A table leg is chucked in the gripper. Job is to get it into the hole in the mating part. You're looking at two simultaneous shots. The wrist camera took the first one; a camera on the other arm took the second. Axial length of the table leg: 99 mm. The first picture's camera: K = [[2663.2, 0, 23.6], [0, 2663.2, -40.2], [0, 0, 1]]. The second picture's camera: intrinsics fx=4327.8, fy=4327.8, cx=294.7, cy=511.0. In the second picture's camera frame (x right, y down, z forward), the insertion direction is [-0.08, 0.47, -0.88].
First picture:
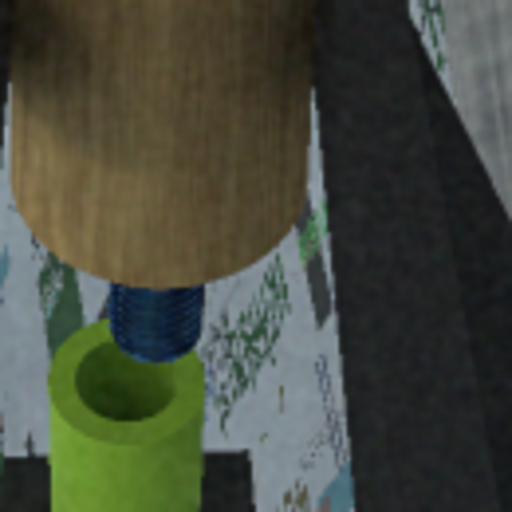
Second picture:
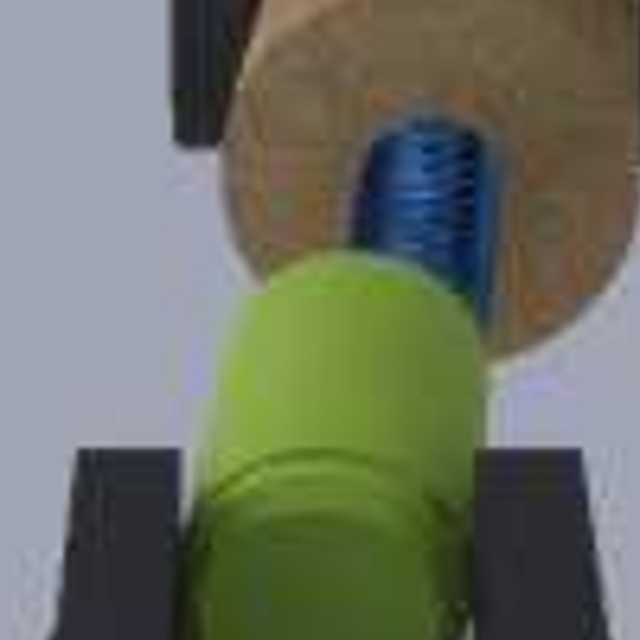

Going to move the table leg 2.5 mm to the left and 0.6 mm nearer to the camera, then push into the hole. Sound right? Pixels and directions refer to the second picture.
Yes. It's already straight, so go ahead.
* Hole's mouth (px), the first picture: (126, 379)
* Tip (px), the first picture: (156, 327)
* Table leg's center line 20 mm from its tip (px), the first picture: (159, 169)
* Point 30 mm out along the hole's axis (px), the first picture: (127, 143)
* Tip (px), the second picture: (411, 337)
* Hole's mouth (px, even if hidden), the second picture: (355, 374)
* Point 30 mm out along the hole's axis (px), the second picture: (391, 134)
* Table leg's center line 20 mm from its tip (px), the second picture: (431, 178)
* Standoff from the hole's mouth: 6.1 mm
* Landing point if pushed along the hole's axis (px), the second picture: (404, 391)
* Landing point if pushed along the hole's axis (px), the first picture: (155, 372)

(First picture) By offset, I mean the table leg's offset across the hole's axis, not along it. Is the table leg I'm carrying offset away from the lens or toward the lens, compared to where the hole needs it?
It's offset away from the lens.

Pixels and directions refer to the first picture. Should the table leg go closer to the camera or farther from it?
Closer
